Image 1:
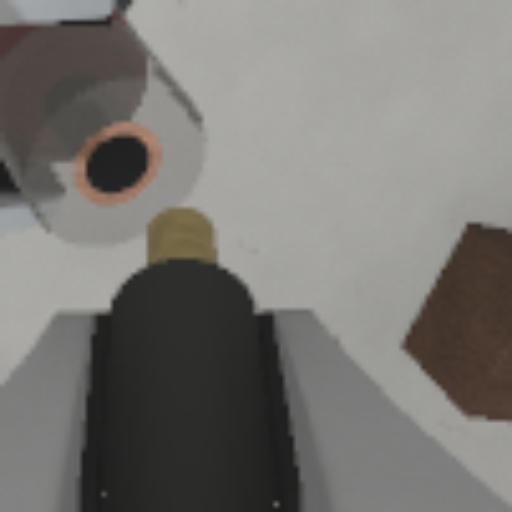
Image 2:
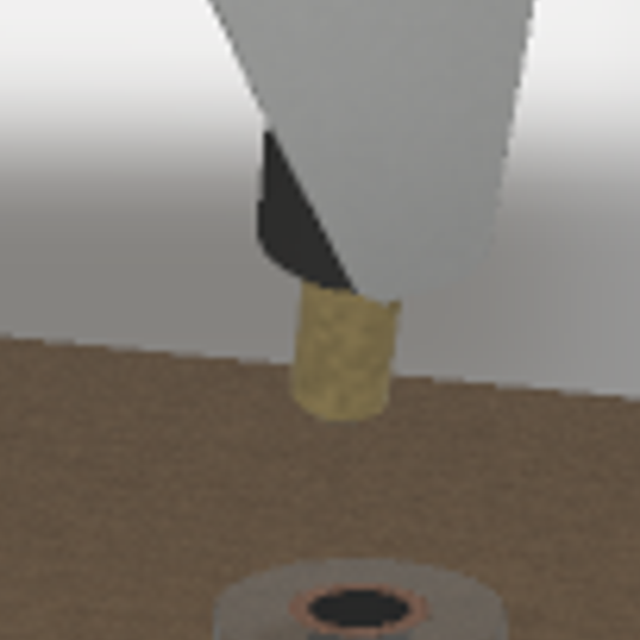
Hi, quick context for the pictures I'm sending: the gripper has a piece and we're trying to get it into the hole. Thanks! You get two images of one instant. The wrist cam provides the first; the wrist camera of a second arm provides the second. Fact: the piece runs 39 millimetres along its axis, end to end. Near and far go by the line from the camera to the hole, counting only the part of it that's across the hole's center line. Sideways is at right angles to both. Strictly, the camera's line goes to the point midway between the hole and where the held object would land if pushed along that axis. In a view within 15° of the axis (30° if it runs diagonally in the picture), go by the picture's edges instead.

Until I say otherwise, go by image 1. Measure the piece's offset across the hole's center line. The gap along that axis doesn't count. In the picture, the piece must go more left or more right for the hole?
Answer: More left

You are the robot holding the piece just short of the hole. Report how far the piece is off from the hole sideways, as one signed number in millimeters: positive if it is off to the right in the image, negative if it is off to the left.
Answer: +1 mm

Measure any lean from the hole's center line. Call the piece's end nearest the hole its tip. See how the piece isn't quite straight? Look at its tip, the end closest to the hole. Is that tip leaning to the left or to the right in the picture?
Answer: Right

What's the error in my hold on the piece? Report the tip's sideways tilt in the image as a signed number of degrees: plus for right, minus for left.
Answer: 19°

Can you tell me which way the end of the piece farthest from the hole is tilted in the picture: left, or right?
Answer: Left
